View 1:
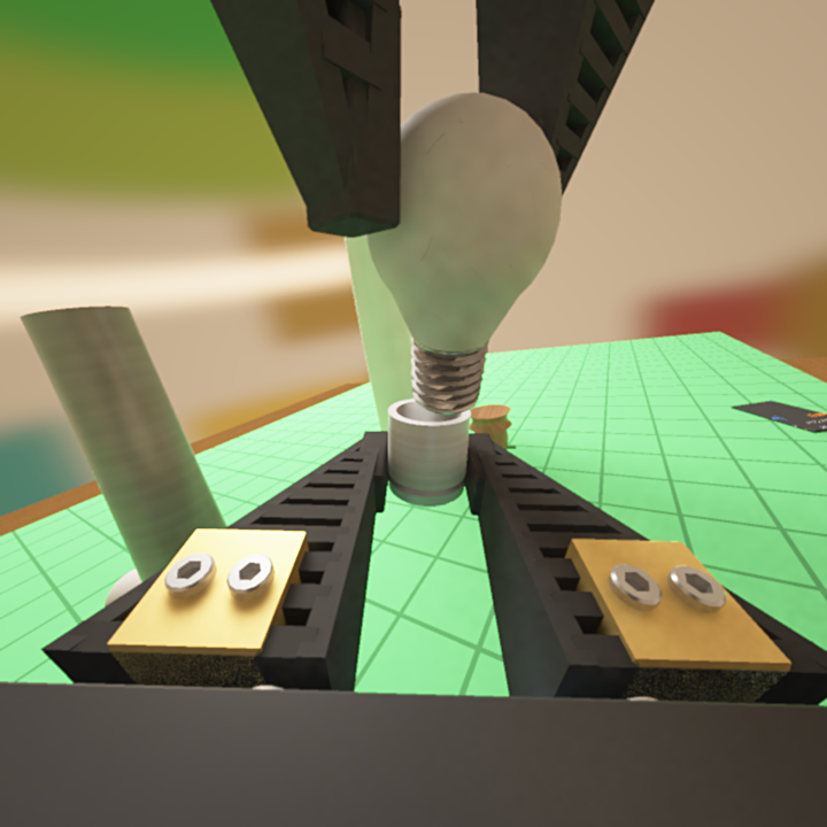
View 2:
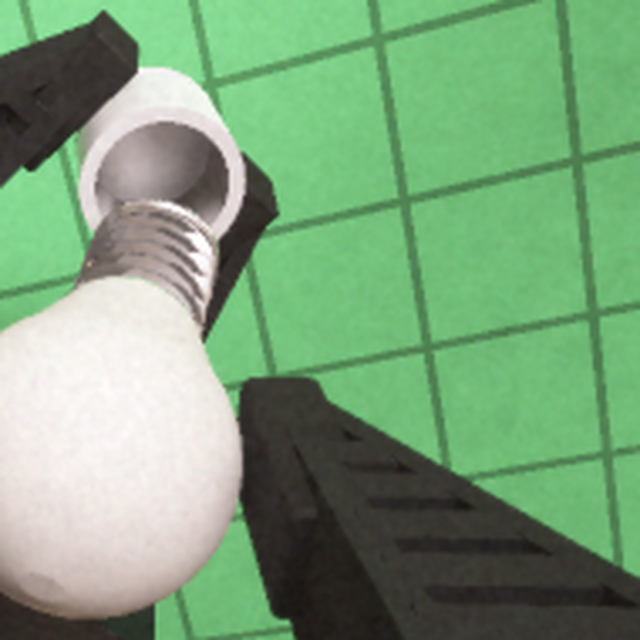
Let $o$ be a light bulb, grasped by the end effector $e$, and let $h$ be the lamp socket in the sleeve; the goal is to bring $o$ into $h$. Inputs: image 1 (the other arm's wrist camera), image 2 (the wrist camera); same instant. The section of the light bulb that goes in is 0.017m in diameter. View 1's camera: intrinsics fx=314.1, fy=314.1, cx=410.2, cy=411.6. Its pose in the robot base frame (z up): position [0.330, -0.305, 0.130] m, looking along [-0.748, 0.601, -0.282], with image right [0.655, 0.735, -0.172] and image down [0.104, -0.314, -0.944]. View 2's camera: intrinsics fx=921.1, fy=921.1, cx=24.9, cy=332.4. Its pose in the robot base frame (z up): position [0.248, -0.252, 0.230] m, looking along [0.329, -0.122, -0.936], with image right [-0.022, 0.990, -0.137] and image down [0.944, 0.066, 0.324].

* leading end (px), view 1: [445, 394]
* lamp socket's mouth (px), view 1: [429, 410]
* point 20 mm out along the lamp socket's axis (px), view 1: [432, 334]
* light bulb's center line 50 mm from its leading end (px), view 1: [466, 118]
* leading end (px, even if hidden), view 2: [157, 248]
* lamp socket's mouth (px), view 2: [161, 187]
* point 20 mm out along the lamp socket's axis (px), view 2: [179, 246]
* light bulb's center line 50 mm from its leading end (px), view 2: [49, 566]
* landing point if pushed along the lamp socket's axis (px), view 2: [152, 231]
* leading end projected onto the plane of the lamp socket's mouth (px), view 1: [444, 417]
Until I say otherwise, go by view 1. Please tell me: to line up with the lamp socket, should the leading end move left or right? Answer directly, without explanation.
left
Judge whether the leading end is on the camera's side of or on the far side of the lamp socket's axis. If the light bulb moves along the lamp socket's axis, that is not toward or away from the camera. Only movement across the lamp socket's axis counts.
camera's side
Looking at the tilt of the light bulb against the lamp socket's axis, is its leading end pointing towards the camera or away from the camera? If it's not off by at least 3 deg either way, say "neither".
away
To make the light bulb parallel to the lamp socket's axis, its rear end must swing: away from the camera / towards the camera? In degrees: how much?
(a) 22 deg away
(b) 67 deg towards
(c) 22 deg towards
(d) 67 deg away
a
